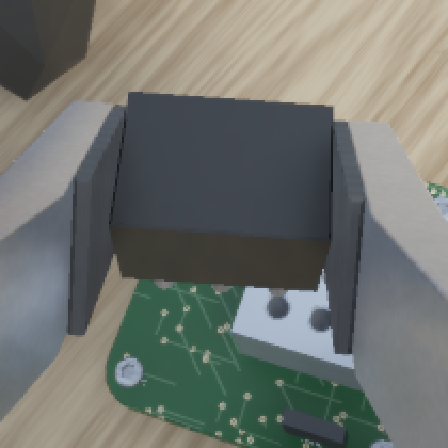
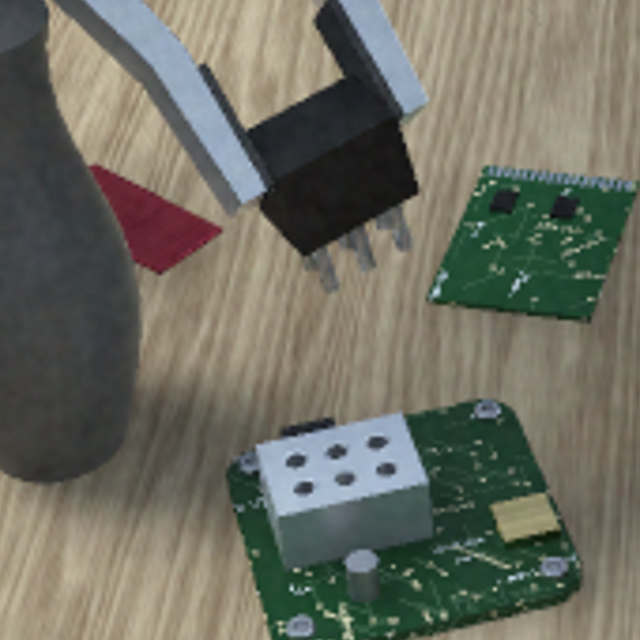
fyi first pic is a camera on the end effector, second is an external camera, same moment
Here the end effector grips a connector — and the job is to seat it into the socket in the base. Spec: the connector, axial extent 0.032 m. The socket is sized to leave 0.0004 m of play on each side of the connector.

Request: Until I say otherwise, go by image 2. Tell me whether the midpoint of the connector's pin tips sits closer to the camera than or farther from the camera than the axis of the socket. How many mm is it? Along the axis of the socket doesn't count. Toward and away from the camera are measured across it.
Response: farther, 11.5 mm

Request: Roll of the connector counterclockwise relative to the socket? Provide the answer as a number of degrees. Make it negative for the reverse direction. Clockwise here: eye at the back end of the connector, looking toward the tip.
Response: 15

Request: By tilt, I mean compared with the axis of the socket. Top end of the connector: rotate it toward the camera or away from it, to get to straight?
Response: Away

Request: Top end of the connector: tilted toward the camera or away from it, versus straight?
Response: Toward

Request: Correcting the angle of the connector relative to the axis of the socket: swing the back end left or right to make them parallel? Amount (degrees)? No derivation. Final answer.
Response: right, 9°

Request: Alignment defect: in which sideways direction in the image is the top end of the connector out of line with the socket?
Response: Left
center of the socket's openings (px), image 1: (327, 296)
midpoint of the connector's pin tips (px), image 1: (223, 253)
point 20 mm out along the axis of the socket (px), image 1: (318, 255)
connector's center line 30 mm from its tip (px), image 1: (225, 169)
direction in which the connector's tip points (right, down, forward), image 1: [-0.03, 0.56, 0.83]
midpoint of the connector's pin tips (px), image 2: (358, 255)
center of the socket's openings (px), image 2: (340, 463)
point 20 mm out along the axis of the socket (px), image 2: (331, 382)
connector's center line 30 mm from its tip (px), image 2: (317, 132)
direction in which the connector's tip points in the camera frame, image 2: [0.24, 0.80, 0.56]
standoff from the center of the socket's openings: 39.8 mm
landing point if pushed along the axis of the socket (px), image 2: (376, 419)
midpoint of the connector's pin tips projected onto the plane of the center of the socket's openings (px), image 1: (259, 337)
